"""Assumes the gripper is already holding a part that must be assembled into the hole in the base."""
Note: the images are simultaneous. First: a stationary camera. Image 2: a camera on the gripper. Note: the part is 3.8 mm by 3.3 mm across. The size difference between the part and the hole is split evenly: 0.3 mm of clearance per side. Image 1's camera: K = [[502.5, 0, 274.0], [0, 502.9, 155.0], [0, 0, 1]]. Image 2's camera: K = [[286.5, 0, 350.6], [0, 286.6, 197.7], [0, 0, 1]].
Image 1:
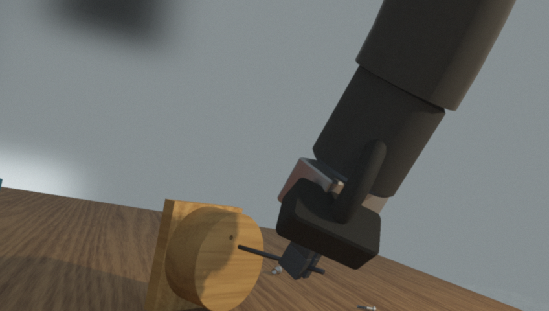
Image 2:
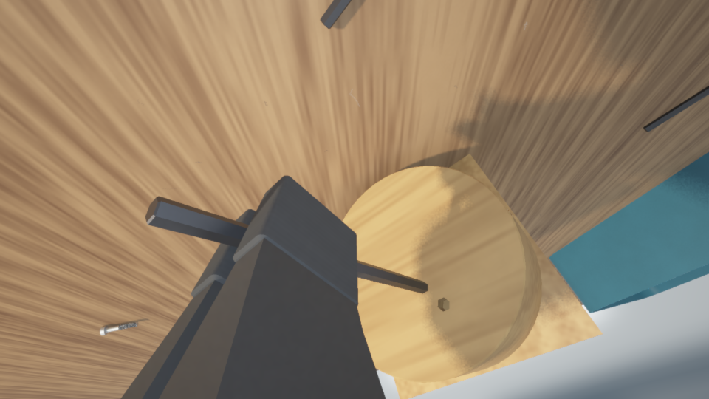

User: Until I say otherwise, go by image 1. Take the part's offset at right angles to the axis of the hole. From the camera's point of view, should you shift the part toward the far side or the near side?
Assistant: The near side

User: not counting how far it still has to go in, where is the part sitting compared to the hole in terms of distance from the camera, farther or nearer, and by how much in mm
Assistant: farther, 2 mm

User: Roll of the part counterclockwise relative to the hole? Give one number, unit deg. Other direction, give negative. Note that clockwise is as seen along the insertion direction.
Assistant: 3

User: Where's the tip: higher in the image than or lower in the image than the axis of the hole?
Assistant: Lower

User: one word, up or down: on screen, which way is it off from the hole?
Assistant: down
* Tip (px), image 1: [238, 246]
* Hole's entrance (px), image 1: [231, 237]
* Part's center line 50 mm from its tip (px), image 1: [290, 262]
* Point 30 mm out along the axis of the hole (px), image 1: [260, 246]
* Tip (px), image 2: [423, 287]
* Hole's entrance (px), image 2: [443, 304]
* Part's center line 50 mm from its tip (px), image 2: [310, 255]
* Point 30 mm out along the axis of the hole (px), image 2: [397, 294]
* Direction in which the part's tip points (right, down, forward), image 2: [0.61, 0.35, 0.71]
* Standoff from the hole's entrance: 9 mm
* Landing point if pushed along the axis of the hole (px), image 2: [434, 290]
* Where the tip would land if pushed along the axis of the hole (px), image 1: [230, 244]

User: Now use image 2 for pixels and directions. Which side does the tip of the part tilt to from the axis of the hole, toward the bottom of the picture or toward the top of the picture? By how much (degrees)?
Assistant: 0°
